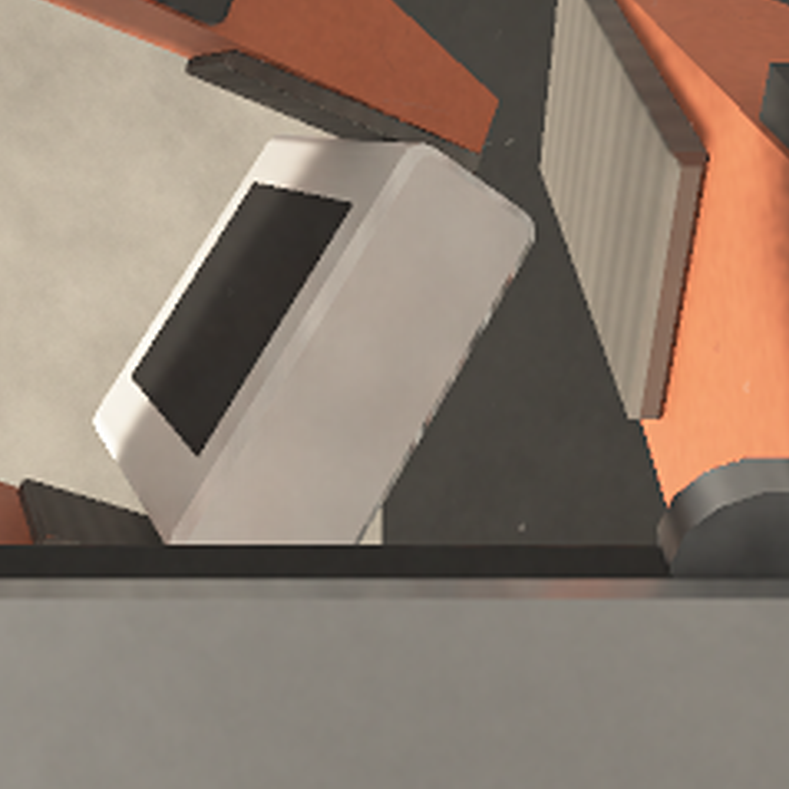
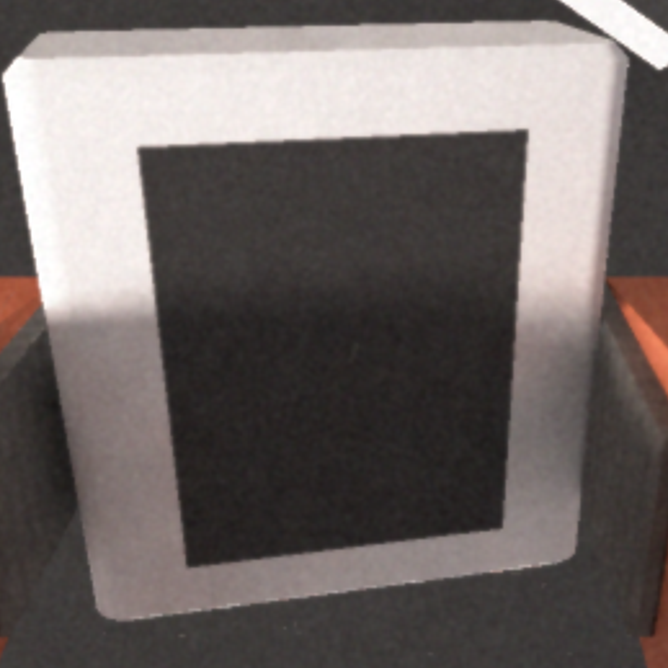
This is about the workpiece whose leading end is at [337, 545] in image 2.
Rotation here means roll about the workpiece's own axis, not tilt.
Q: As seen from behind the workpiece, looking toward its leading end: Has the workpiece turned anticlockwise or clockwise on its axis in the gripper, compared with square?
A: anticlockwise
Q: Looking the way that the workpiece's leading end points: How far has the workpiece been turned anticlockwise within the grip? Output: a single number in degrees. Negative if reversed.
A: +11.8
